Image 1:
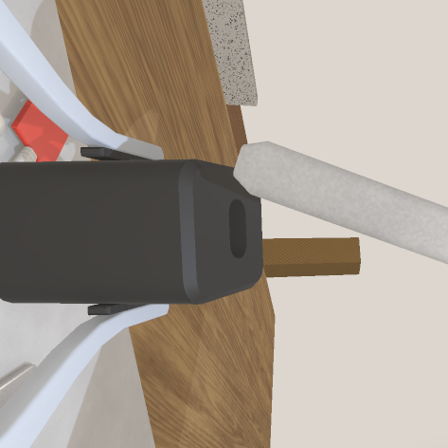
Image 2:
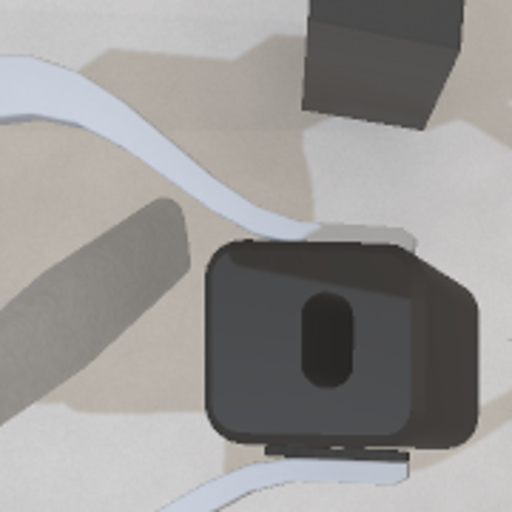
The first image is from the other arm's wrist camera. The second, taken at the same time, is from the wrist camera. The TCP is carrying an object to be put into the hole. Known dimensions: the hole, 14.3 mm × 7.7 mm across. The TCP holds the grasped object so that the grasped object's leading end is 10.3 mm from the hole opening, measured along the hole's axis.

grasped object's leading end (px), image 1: x=239, y=160
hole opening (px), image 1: x=238, y=228
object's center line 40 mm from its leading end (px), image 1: x=431, y=230
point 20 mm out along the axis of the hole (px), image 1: x=320, y=228
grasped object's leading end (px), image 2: x=177, y=232
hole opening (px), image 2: x=327, y=340
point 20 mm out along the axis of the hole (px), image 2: x=280, y=326
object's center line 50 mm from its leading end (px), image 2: x=59, y=324
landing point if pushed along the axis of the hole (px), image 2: x=206, y=244
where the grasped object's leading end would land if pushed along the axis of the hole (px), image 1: x=189, y=161
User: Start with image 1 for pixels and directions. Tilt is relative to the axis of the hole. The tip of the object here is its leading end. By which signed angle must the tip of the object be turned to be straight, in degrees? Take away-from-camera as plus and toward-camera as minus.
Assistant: +8°
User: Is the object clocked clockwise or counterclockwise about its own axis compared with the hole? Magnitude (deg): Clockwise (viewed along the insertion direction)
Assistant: counterclockwise, 2 degrees
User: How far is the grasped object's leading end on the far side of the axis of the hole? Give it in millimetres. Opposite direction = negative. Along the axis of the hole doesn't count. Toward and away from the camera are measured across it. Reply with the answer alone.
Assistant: -17
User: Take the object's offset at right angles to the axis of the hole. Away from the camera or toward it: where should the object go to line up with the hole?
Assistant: Away from it
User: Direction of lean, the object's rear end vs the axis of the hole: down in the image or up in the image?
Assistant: down
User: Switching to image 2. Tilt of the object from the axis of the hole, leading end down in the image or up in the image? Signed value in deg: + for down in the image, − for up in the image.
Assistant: -16
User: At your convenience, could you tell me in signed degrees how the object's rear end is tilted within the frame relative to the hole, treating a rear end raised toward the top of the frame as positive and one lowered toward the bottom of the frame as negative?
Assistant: -16°
